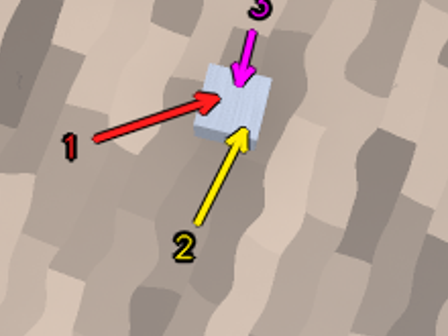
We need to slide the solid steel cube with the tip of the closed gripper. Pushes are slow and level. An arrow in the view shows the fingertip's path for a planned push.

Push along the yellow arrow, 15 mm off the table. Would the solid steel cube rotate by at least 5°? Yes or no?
Yes

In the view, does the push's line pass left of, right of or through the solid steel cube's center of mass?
Right of it

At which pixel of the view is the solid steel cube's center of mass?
(232, 107)

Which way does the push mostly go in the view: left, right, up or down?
up
